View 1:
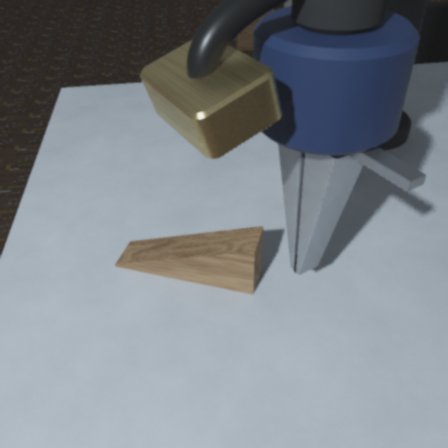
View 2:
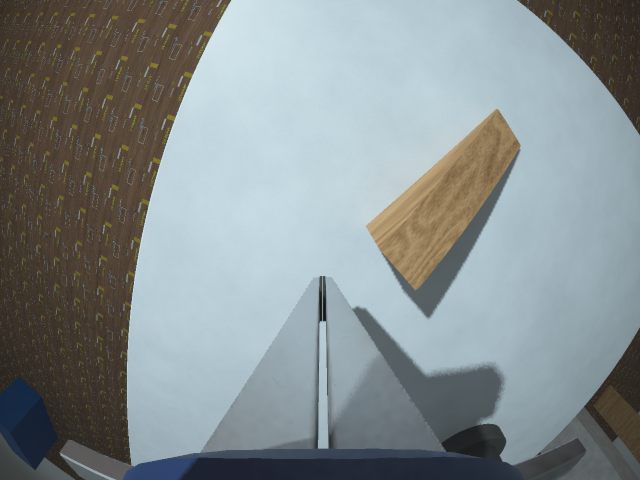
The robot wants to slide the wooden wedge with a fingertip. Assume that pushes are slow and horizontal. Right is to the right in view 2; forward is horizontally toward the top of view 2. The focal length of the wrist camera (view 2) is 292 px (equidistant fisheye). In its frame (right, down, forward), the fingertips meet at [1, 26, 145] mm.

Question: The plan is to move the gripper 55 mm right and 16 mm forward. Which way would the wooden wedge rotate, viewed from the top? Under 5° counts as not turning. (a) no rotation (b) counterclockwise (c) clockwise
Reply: b

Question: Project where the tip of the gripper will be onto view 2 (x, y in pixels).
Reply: [431, 259]

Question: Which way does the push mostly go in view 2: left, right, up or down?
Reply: right

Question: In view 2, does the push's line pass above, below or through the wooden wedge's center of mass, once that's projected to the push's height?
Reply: Below it

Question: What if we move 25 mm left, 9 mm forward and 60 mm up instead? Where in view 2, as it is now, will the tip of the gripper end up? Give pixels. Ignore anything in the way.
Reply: [242, 347]

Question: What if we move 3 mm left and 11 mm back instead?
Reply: [316, 309]

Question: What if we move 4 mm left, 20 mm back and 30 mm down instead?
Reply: [315, 298]

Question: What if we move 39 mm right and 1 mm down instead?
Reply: [397, 289]
